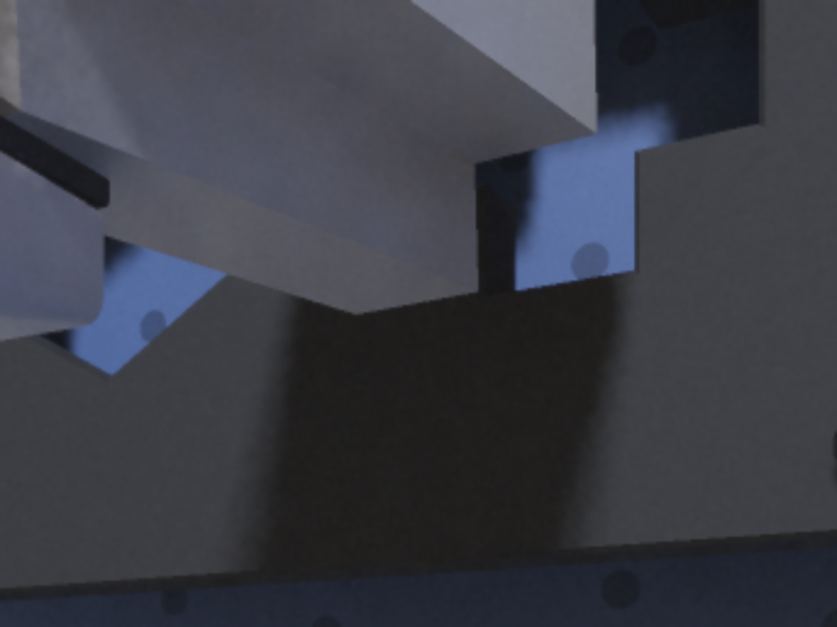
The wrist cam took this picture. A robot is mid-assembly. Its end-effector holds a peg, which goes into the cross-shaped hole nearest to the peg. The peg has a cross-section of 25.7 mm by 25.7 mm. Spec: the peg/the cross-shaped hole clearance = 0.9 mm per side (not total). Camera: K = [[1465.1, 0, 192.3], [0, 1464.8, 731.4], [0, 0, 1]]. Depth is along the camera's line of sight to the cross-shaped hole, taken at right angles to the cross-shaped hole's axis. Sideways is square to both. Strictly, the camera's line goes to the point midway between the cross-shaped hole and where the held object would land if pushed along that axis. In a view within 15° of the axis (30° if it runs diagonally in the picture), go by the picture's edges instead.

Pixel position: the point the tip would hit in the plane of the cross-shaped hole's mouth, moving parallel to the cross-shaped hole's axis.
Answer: [473, 160]
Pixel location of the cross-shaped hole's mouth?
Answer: [554, 88]
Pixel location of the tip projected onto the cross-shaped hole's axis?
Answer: [503, 34]
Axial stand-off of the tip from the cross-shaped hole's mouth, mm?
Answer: 9.8 mm
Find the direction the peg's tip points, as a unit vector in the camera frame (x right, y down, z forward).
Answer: [0.58, -0.08, 0.81]
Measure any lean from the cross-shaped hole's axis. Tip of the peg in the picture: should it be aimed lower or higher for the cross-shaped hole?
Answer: lower
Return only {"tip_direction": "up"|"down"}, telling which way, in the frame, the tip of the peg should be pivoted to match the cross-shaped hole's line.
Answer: {"tip_direction": "down"}
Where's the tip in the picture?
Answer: [416, 113]
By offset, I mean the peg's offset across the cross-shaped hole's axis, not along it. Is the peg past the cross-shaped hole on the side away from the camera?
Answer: Yes
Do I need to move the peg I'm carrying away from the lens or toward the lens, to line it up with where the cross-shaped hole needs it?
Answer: I need to move it toward the lens.
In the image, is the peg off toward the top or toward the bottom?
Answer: Bottom
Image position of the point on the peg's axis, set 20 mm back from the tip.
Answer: [257, 20]
